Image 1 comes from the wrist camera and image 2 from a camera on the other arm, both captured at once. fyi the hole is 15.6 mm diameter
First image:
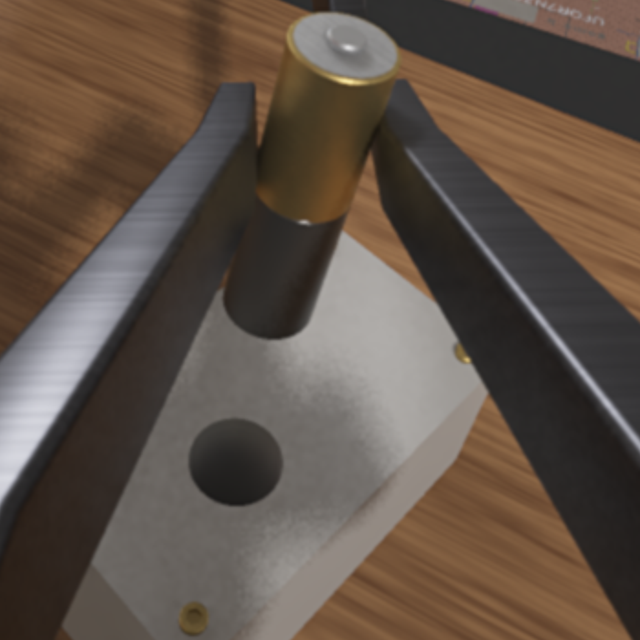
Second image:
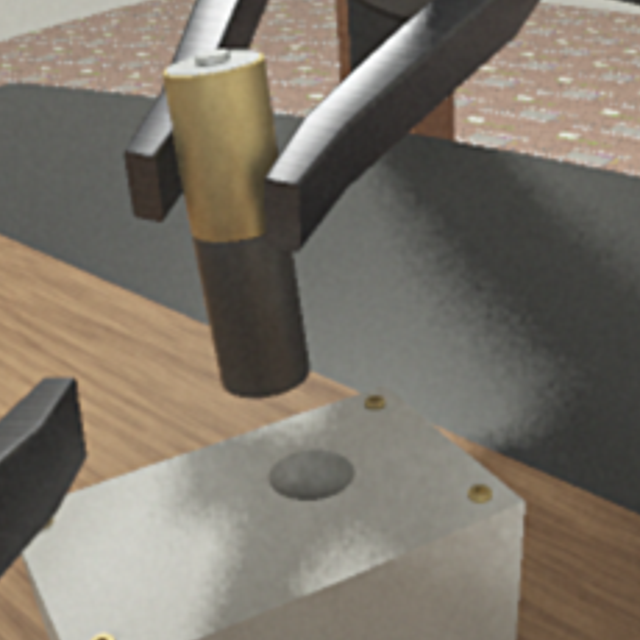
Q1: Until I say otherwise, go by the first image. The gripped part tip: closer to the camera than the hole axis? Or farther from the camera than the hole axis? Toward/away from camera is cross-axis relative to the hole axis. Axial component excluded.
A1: farther
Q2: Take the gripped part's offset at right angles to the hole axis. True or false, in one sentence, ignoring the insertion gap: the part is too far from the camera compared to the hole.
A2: True, it is too far from the camera.
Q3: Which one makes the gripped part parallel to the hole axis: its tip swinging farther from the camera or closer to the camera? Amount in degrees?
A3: 1° farther
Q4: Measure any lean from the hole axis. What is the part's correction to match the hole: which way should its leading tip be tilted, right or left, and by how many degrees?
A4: Right, 3 degrees
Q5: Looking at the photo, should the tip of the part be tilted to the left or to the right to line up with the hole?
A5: To the right.
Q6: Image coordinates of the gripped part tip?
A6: (267, 303)
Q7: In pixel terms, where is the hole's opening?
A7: (236, 460)
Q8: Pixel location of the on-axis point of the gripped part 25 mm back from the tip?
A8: (301, 189)
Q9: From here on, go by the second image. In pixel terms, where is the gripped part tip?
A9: (266, 376)
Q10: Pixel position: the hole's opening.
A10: (311, 474)
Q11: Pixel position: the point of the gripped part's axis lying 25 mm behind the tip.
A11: (240, 228)
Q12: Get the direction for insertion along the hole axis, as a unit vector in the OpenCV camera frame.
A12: [0.04, 0.85, 0.53]
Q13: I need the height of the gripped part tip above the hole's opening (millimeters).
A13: 26.7
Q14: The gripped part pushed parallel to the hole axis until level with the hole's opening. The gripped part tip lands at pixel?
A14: (282, 510)
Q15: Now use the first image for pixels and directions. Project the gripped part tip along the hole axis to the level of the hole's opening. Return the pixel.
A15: (248, 401)
